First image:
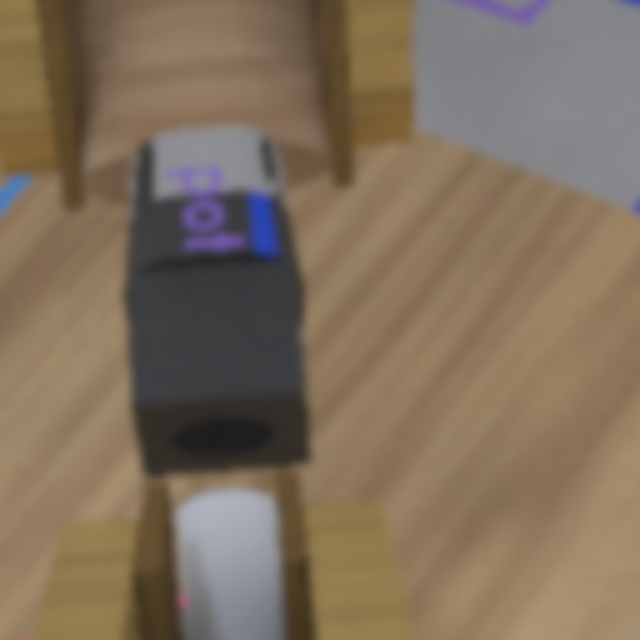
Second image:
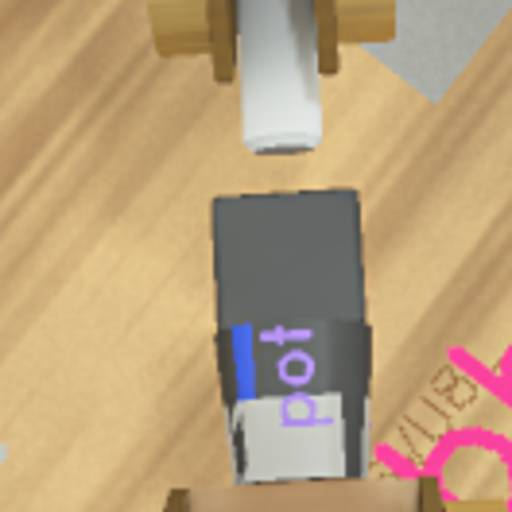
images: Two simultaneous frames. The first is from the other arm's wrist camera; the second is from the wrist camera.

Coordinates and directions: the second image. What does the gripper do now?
It's lined up and straight, so guide it straight on.
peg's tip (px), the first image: [226, 498]
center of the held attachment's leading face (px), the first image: [223, 437]
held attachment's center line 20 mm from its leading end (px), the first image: [208, 200]
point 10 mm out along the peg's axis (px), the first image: [219, 371]
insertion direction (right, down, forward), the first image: [0.04, 0.83, -0.56]
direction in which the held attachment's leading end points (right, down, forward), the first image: [0.04, 0.83, -0.56]
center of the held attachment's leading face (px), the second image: [286, 207]
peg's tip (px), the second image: [283, 150]
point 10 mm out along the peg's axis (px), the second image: [290, 271]
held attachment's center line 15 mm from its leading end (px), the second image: [296, 392]
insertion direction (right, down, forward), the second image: [-0.05, -0.99, 0.16]
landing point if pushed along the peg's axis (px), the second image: [283, 150]
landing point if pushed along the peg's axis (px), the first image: [226, 498]
